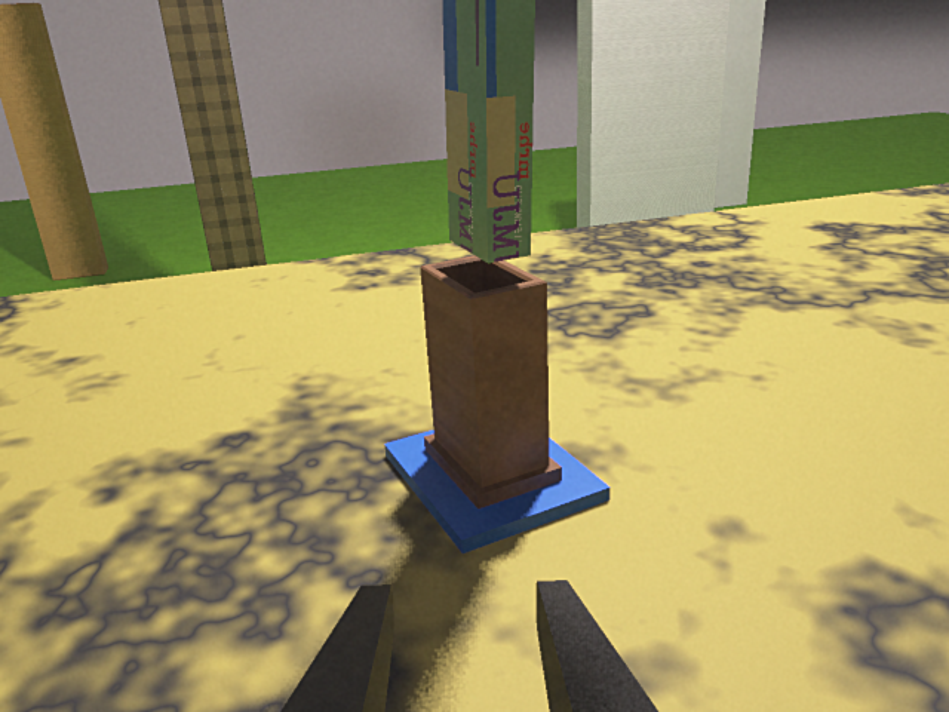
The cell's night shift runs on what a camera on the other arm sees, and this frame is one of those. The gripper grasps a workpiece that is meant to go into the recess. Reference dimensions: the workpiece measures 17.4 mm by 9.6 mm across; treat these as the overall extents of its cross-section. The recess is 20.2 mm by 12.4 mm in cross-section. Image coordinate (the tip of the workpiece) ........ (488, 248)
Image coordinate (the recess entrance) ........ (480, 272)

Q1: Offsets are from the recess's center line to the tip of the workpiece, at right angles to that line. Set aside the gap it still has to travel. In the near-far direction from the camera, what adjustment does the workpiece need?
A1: Move it farther from the camera.
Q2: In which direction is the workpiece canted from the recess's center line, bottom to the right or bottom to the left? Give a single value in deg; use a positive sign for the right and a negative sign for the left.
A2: -2
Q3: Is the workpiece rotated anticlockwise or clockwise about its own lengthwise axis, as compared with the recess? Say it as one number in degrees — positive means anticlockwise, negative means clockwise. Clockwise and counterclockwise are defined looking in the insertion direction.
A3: 0
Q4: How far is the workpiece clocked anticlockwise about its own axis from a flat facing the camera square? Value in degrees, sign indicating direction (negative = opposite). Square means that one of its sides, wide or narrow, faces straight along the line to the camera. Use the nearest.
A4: 28
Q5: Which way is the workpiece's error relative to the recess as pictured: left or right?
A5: Right
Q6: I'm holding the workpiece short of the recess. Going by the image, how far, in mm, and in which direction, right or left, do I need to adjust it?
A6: 1.9 mm, left
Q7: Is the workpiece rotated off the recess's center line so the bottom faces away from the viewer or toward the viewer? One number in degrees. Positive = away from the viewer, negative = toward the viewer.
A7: 1
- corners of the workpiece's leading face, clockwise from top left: (449, 240), (489, 234), (530, 256), (487, 263)
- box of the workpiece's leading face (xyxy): [449, 234, 530, 263]
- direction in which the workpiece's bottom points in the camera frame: [0.01, 0.91, 0.42]
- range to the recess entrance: 16.3 cm
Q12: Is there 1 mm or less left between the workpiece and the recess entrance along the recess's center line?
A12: no
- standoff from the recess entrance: 6.5 mm
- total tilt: 2 degrees
